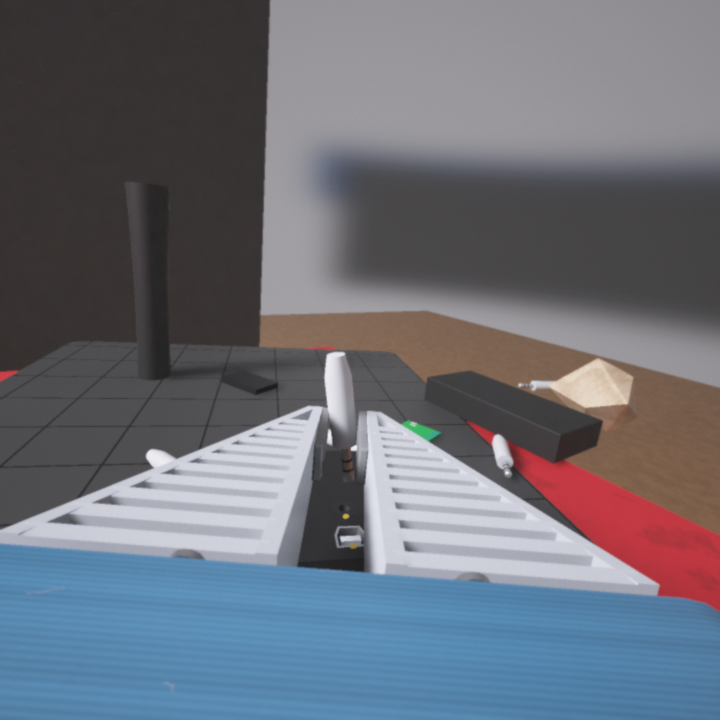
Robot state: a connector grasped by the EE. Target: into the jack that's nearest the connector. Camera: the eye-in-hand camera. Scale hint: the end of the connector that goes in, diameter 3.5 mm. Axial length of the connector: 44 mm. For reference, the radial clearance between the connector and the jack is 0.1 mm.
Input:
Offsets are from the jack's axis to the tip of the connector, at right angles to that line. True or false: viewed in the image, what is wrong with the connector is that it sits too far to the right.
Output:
True

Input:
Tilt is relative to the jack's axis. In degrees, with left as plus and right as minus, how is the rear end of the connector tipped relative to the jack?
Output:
+10°

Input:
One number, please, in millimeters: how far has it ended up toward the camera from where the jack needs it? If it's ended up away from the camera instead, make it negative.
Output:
+2.1 mm

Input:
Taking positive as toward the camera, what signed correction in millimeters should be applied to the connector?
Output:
-2.1 mm

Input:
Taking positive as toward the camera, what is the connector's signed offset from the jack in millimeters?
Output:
+2.1 mm
